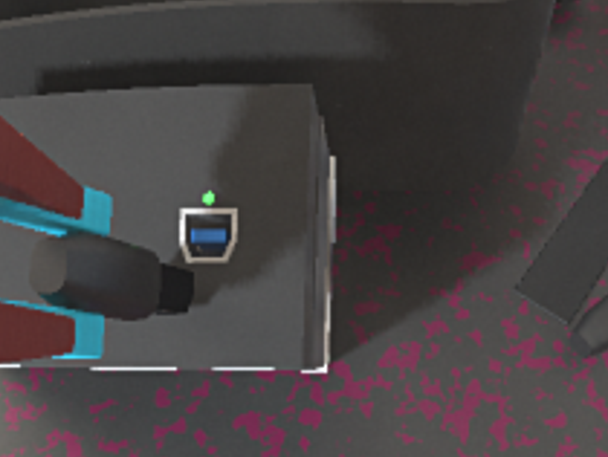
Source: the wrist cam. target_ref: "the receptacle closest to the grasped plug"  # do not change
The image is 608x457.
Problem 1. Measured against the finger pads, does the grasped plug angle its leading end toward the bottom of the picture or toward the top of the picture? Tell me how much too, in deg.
0°
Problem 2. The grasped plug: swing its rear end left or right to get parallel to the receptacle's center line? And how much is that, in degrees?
right, 18°
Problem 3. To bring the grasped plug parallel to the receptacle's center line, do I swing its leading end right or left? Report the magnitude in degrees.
left, 18°
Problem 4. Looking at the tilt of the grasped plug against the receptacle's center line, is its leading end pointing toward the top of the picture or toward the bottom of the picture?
down
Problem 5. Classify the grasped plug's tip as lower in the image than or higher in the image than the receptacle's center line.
lower
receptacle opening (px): (207, 235)
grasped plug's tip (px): (174, 294)
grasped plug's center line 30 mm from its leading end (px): (65, 269)
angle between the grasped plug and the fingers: 0°
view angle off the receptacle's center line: 14°
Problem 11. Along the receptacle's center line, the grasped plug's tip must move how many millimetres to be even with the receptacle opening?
Hard to tell from nearly end-on: roughly 0 to 8 mm. A side view would help.
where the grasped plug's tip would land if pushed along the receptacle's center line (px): (178, 295)
